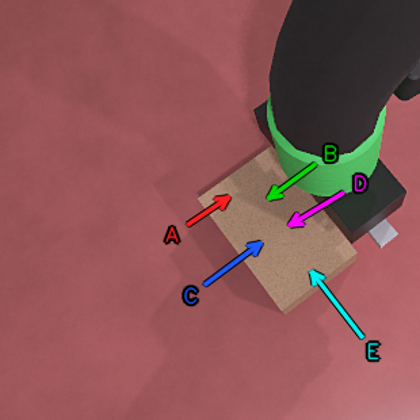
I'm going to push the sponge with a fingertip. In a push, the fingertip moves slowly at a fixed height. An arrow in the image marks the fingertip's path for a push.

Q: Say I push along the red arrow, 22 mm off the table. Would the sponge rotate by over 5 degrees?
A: Yes
